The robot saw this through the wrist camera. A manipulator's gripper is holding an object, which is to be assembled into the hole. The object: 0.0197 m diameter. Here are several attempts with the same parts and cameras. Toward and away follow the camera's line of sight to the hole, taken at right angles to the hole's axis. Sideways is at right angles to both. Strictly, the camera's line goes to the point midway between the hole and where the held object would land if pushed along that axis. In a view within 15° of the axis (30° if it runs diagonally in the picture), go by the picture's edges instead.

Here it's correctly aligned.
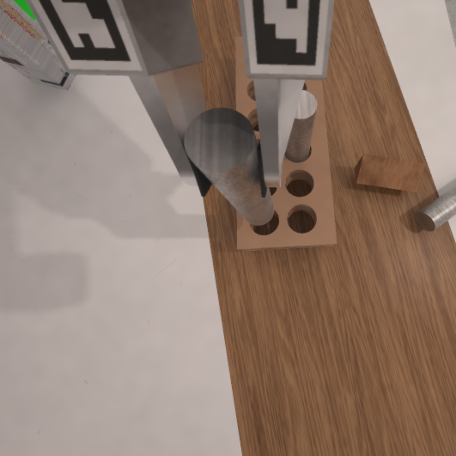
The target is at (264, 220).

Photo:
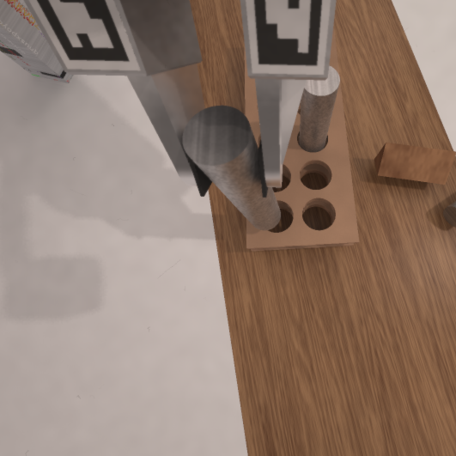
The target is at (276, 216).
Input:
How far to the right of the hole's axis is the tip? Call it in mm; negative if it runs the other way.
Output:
-6.6

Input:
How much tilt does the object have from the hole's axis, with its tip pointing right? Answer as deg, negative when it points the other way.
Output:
2
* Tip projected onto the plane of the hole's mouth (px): (267, 220)

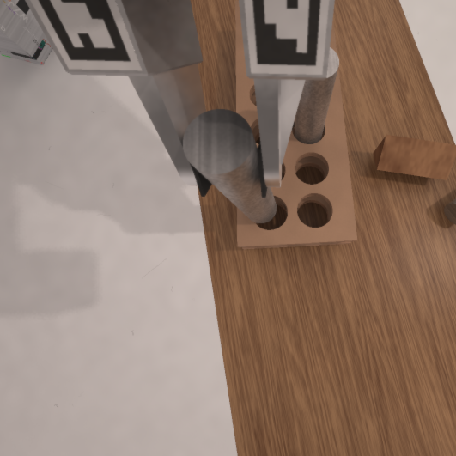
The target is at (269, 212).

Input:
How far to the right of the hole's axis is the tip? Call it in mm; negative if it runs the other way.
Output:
-4.0

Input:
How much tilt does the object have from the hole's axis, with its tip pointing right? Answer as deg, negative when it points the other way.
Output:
2
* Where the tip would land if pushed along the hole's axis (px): (261, 209)

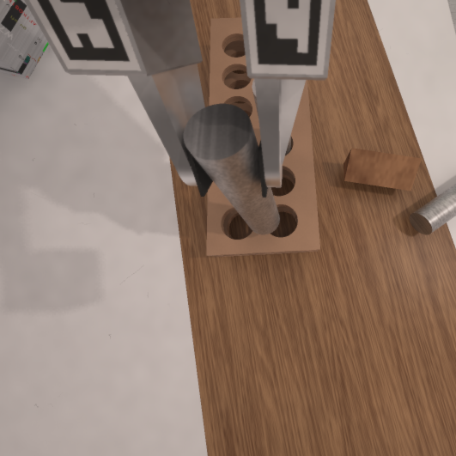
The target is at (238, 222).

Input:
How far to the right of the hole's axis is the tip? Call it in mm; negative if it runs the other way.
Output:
18.9

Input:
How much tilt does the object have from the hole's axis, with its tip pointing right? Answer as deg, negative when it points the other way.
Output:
4
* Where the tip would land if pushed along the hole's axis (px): (266, 223)

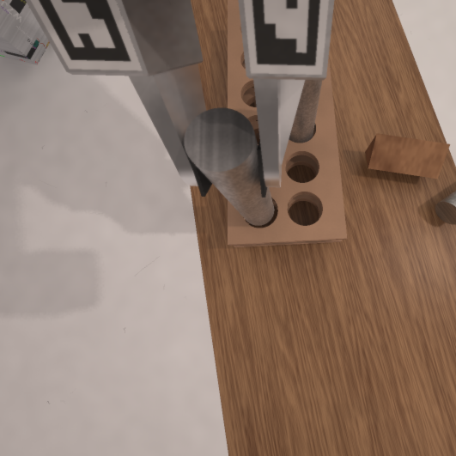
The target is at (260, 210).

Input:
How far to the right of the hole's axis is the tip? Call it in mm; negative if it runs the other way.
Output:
-0.8

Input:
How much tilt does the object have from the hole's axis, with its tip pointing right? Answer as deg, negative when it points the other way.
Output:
0
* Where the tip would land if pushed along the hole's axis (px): (259, 211)

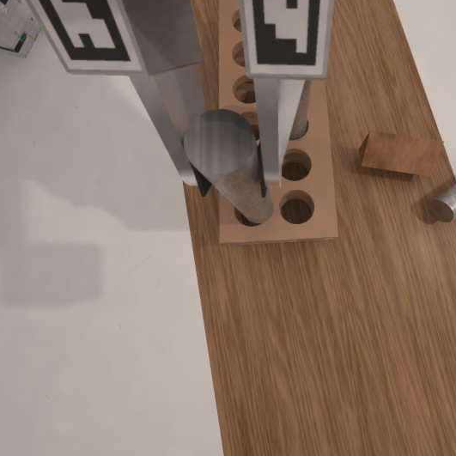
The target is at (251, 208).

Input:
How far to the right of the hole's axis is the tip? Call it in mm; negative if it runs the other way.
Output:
4.8

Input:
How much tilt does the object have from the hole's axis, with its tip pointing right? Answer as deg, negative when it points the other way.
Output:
0
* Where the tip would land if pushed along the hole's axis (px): (259, 209)

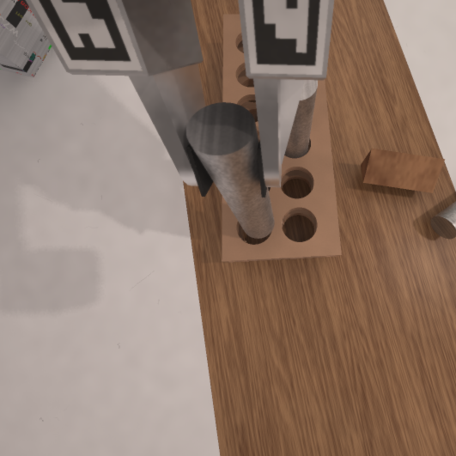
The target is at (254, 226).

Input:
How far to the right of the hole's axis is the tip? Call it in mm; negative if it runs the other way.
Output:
3.3

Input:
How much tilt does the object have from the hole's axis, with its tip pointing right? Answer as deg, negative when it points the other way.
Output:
0
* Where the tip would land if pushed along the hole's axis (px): (259, 225)

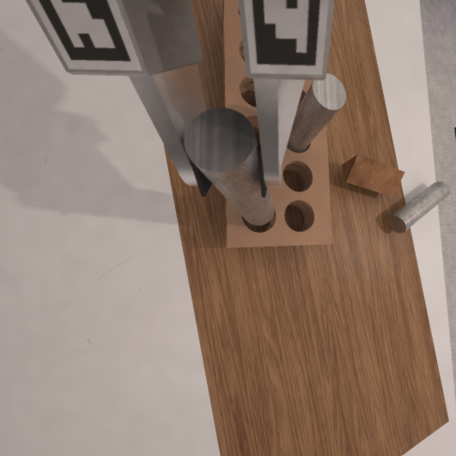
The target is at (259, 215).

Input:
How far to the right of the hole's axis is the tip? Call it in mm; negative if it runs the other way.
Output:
-2.1

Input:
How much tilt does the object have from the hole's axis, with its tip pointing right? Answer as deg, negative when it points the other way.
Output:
19
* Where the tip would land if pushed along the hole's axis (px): (256, 212)
